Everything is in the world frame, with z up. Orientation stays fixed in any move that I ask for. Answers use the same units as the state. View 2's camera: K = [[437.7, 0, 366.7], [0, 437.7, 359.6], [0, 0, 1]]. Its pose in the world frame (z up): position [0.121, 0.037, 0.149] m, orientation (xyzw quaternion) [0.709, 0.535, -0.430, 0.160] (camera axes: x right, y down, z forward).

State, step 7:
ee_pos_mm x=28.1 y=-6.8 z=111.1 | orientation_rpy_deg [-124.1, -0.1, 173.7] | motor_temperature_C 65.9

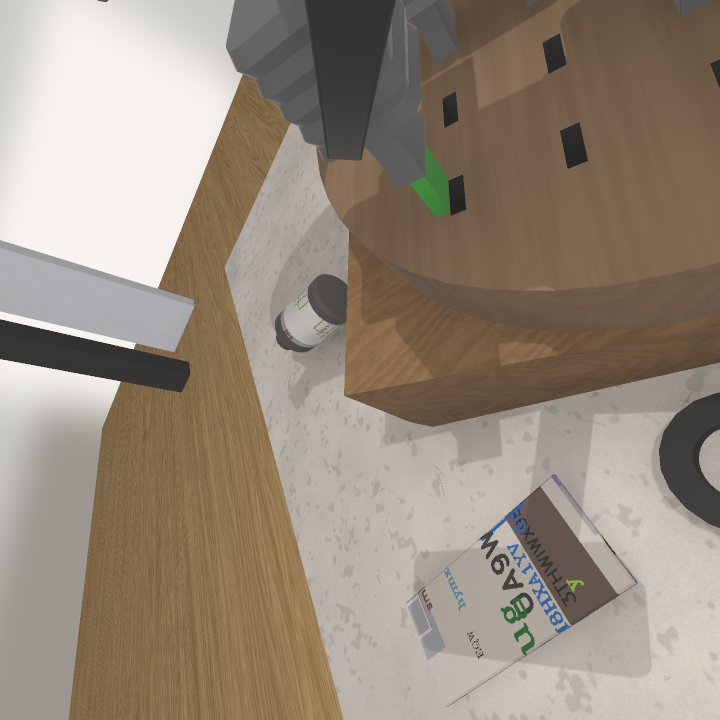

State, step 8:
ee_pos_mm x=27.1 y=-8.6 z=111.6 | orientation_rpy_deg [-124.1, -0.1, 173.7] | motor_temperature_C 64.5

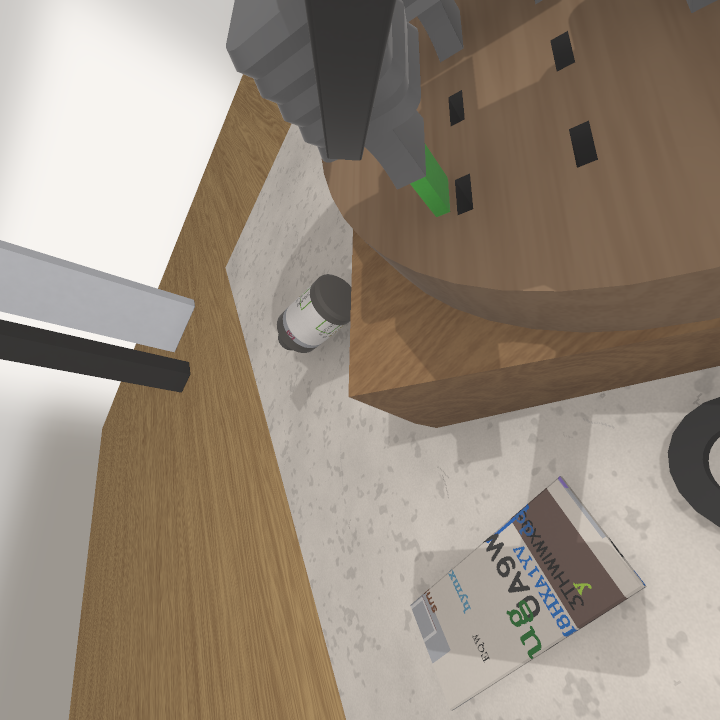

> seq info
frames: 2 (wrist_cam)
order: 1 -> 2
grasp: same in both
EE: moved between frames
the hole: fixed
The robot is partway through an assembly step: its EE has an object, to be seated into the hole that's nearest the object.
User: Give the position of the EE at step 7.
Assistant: x=28.1 y=-6.8 z=111.1
